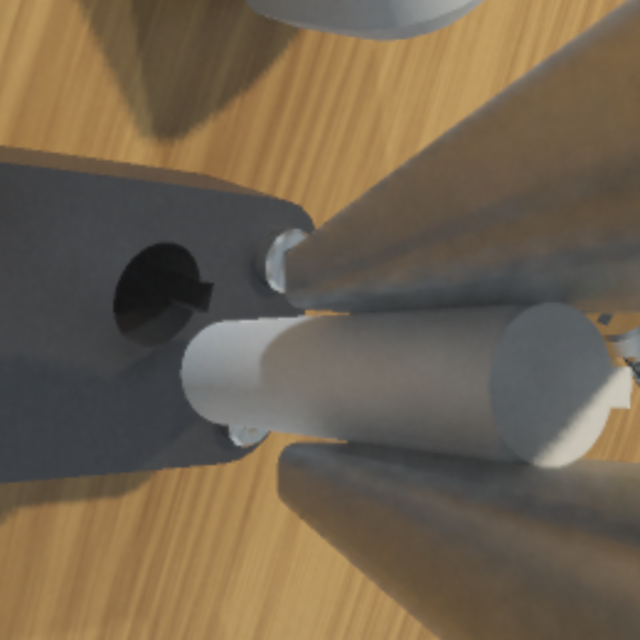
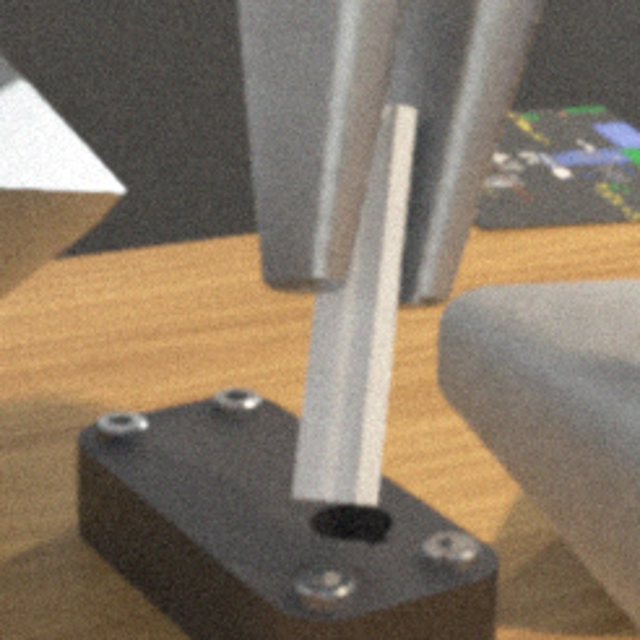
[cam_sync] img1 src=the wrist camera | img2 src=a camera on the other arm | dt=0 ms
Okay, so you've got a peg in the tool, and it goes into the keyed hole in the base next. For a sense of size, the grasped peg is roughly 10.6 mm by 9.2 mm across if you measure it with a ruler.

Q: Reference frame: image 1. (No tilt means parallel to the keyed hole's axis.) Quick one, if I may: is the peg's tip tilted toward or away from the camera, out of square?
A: Away

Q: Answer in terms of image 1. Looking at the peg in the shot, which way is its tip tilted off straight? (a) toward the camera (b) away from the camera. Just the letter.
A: b

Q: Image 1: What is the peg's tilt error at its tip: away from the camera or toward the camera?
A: The tip is off by 24° away from the camera.

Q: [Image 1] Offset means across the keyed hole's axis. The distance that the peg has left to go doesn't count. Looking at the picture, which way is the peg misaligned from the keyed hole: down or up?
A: Down

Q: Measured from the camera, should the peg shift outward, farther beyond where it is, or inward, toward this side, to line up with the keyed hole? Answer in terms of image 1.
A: Inward

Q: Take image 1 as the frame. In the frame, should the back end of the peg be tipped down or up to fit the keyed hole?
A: down
